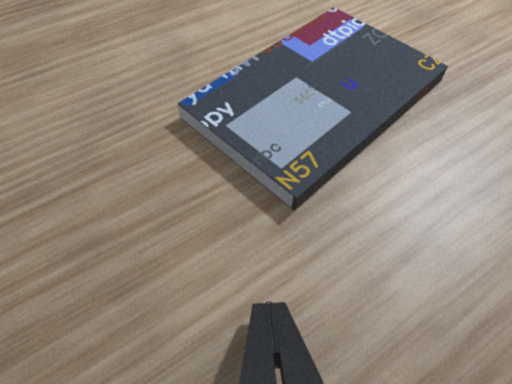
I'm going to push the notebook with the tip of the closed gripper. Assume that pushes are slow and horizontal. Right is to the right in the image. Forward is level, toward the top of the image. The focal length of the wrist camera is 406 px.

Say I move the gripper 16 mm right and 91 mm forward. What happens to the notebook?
It slides along with almost no turn.
